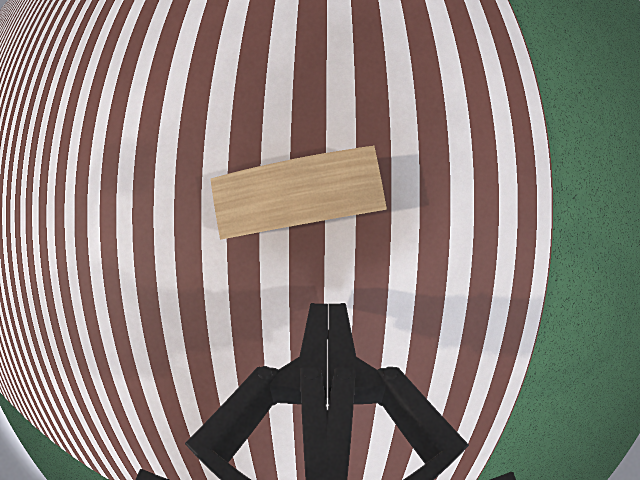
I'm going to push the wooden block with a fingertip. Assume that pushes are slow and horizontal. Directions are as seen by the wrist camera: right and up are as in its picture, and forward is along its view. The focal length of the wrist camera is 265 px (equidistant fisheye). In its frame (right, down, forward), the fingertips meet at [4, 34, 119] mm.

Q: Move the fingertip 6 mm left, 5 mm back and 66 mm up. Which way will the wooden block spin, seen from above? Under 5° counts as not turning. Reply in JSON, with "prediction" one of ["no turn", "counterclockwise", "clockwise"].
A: {"prediction": "counterclockwise"}
